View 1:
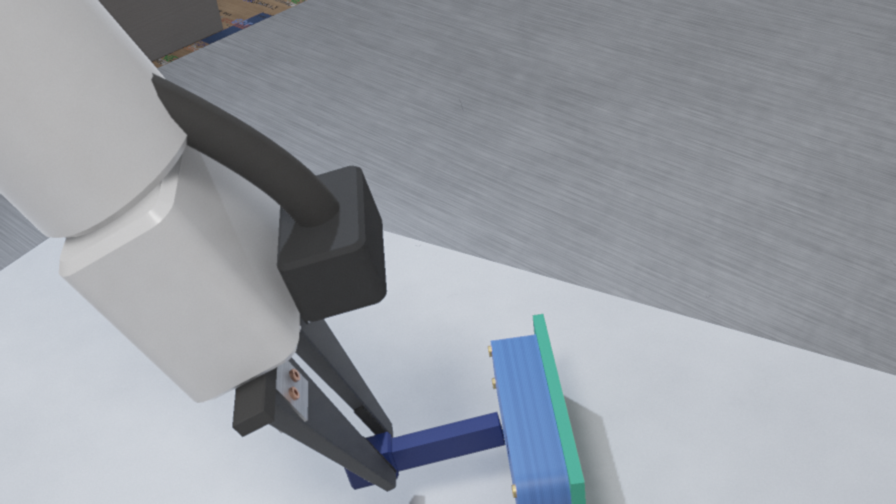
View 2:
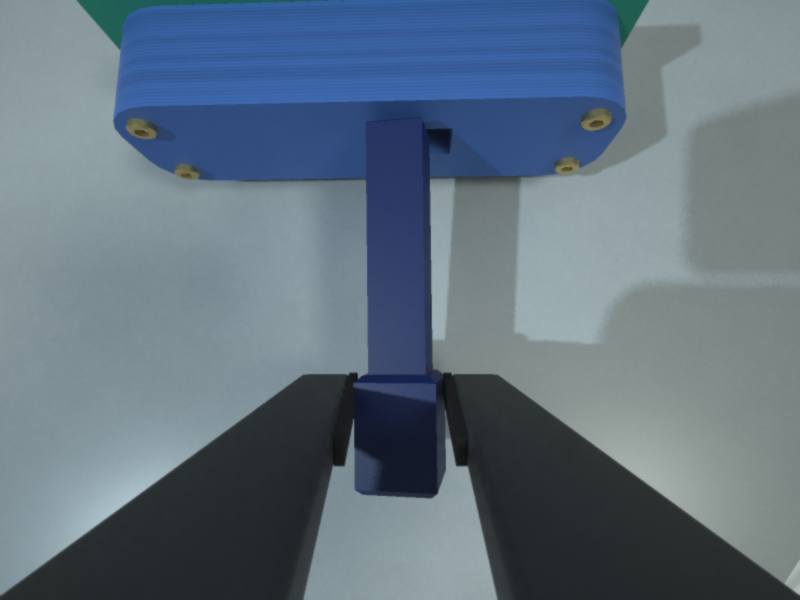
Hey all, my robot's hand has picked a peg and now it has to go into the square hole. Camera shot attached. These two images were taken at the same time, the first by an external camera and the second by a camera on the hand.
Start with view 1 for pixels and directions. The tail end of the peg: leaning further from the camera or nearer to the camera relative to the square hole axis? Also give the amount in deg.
Further, 5 degrees

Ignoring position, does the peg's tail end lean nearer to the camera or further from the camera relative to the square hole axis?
Further

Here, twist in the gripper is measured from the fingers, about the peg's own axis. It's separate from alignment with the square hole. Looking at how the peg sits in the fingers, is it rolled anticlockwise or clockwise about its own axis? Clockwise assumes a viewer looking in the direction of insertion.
Anticlockwise

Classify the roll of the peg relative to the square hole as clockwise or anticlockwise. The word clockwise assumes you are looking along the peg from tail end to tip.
Anticlockwise

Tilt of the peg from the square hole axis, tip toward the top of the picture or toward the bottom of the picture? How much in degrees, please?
Up, 6 degrees

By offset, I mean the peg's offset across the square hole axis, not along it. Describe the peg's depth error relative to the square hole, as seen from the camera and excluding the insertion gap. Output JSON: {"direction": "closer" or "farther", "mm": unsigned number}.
{"direction": "closer", "mm": 1.6}

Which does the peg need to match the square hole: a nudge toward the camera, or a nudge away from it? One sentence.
It needs a nudge away from the camera.
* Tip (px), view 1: (501, 428)
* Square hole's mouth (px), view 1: (508, 450)
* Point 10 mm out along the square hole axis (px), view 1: (479, 454)
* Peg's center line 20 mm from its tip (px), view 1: (446, 441)
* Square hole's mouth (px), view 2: (425, 142)
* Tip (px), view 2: (398, 129)
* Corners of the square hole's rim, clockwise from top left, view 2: (398, 129), (452, 128), (449, 153), (400, 154)
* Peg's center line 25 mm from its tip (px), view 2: (400, 285)
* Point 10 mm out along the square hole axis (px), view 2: (425, 197)
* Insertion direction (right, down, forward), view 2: [0.00, -0.98, 0.17]
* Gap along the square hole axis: 1.2 mm
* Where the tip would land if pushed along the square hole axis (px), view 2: (398, 122)
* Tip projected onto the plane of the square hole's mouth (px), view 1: (505, 427)

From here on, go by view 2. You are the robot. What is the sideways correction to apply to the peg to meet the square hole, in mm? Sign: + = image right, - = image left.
+4.4 mm

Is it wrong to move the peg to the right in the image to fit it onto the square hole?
No
